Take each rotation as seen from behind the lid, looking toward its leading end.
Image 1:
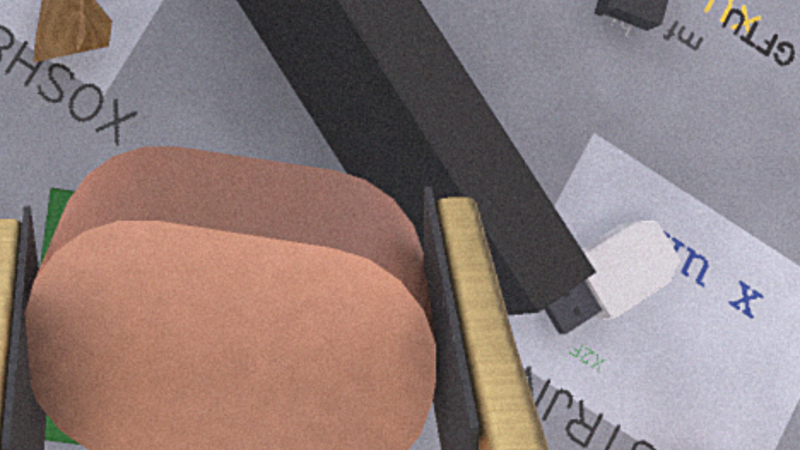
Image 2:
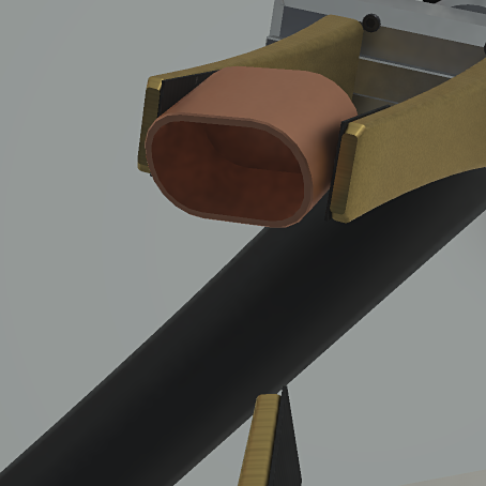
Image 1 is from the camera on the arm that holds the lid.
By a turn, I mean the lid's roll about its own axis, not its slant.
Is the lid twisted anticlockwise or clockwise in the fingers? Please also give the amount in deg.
Clockwise, 11°
